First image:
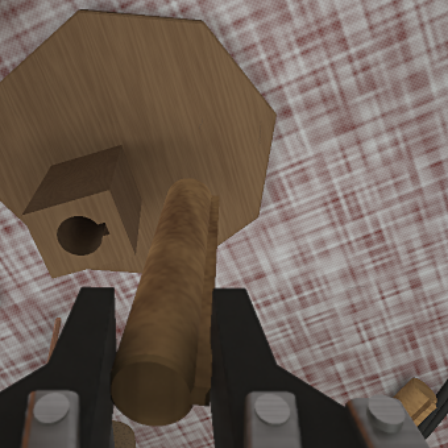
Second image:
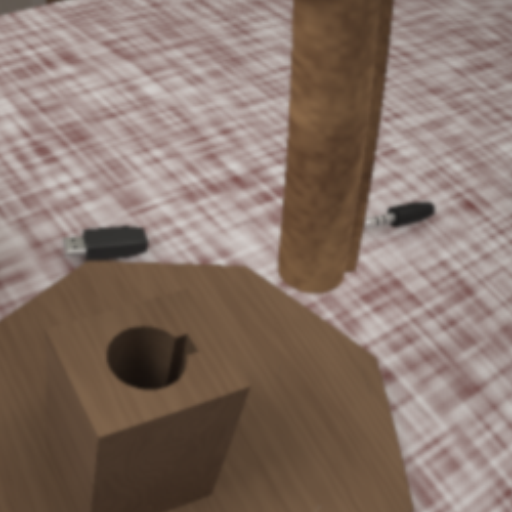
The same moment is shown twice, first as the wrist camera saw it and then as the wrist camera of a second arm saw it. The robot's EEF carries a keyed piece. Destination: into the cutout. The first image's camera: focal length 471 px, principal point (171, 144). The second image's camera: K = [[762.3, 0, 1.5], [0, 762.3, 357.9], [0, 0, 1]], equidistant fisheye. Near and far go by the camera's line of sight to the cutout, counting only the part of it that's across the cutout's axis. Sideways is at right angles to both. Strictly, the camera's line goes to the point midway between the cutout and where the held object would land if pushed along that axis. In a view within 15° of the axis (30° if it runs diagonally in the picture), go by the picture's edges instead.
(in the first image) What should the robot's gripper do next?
Tilt the keyed piece's back end 8 degrees right and 2 degrees farther from the camera, pivoting on its tip. Turn it 18 degrees counterclockwise, as seen from its back end. Move the keyed piece 37.8 mm left and 24.2 mm farther from the camera. Then guide it straight in.
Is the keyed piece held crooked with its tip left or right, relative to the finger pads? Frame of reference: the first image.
Right
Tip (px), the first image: (189, 198)
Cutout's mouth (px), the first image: (79, 236)
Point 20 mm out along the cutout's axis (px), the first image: (69, 267)
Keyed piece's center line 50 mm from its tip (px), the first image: (173, 276)
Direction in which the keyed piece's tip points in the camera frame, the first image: [0.12, -0.29, 0.95]
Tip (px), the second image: (310, 272)
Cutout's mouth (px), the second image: (146, 357)
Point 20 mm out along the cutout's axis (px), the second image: (156, 291)
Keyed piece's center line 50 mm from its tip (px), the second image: (331, 78)
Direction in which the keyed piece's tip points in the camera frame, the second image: [0.18, 0.66, 0.73]
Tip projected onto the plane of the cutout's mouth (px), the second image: (305, 287)
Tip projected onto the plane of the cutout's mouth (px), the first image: (188, 192)
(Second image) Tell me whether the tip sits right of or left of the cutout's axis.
Right
